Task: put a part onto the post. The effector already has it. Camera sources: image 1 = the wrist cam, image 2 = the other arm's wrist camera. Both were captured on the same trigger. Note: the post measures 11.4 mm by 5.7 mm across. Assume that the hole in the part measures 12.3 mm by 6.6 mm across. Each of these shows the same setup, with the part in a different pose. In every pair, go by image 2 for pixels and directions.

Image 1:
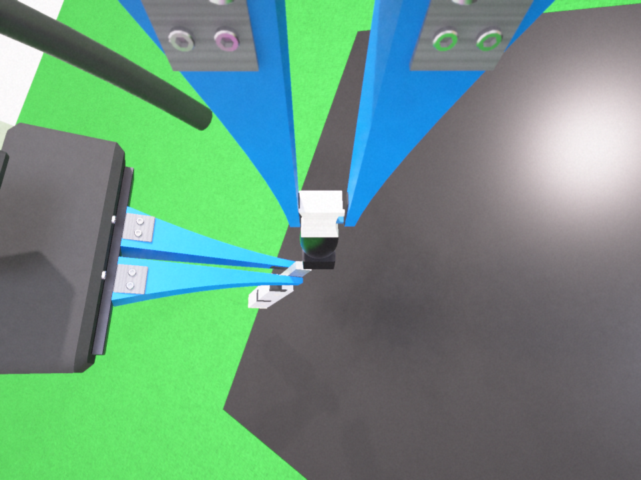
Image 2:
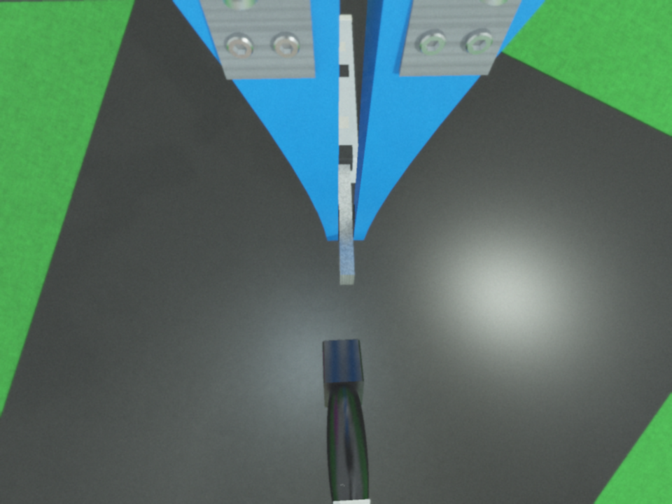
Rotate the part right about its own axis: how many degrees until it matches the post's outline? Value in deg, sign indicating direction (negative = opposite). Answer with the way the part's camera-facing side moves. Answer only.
-1
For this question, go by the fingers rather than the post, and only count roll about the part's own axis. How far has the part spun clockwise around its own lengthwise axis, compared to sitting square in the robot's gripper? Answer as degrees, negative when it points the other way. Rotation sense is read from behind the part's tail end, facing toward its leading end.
+1
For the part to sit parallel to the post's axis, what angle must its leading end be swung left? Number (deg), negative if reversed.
-2
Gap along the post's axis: 30 mm

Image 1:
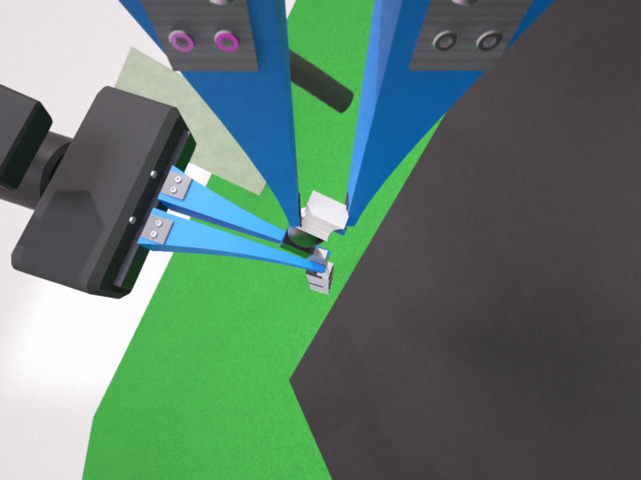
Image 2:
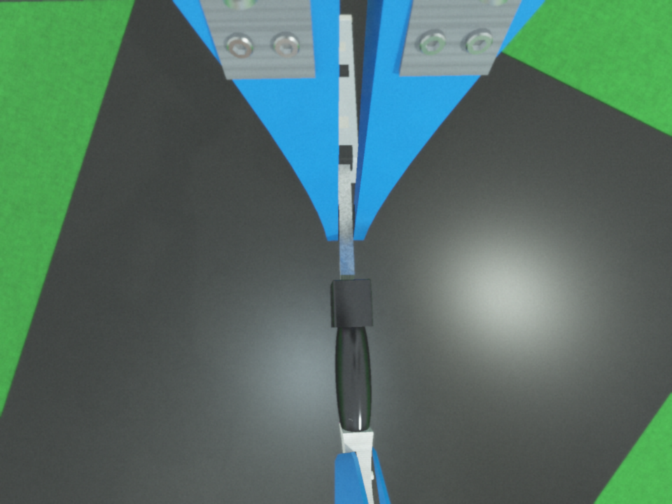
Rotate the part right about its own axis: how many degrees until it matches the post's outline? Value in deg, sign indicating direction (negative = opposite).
-4
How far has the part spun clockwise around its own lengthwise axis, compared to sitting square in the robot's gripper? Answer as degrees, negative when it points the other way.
+23
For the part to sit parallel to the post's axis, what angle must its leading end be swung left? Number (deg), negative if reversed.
0
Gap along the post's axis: 6 mm

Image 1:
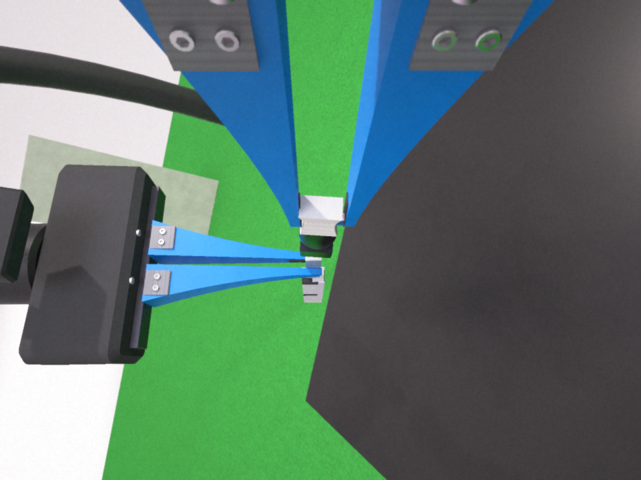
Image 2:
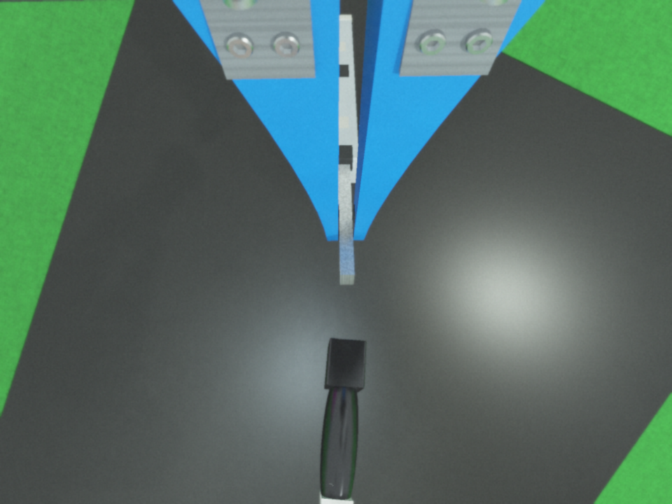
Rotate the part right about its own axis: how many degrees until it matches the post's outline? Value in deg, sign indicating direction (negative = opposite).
-4
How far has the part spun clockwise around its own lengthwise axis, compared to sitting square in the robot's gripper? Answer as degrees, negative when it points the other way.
+4
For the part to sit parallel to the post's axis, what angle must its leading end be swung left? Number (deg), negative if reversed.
+6
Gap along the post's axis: 27 mm
